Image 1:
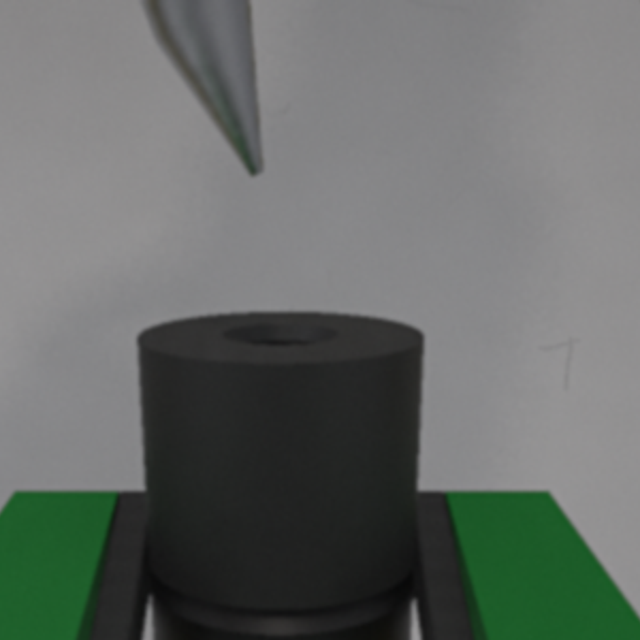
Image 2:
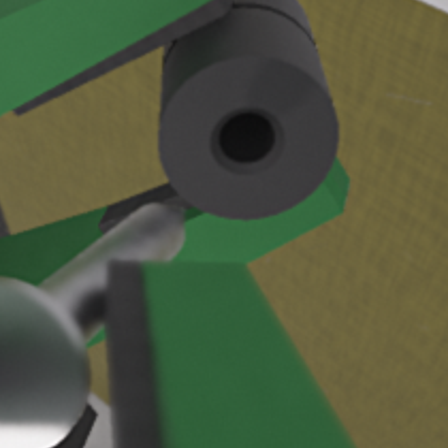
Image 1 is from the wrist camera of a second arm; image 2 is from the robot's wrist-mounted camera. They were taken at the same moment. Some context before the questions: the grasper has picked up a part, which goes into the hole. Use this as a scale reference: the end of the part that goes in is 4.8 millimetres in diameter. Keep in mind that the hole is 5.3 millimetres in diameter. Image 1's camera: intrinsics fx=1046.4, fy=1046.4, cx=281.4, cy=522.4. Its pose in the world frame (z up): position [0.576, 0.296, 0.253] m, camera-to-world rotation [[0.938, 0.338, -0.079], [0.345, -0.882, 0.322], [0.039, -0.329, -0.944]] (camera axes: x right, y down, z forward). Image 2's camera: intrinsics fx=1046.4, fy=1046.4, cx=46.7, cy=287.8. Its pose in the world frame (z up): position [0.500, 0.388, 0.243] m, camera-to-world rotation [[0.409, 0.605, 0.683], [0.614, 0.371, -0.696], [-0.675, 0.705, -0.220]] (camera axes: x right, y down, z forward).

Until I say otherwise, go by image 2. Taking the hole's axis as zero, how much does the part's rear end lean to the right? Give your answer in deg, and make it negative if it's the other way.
-15
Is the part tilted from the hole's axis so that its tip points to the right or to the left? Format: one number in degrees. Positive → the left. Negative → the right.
-15
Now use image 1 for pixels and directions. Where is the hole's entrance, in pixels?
(280, 333)
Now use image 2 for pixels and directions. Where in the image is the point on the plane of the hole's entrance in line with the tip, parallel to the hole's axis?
(181, 165)
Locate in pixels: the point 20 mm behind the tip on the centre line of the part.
(104, 277)
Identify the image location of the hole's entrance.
(247, 142)
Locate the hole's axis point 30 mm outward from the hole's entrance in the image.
(267, 321)
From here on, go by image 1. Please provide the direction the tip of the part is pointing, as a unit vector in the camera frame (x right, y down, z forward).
[0.34, 0.84, 0.43]
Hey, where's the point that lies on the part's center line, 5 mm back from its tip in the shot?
(220, 72)
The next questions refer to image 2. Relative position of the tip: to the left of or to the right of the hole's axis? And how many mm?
6.3 mm left
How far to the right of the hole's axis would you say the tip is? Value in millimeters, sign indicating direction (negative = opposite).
-6.3
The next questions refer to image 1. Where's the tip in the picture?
(257, 174)
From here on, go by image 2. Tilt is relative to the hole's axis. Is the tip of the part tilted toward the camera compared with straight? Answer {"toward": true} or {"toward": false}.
{"toward": false}
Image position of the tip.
(180, 211)
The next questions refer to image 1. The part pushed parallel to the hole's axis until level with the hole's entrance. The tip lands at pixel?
(259, 356)
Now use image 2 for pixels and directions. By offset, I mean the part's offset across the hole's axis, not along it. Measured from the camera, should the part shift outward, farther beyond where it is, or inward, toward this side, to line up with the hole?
Inward
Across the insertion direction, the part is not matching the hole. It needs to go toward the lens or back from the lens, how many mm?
Toward the lens, 2.0 mm.
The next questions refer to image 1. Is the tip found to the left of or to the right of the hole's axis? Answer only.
left
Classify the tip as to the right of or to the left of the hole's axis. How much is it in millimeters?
1.2 mm left
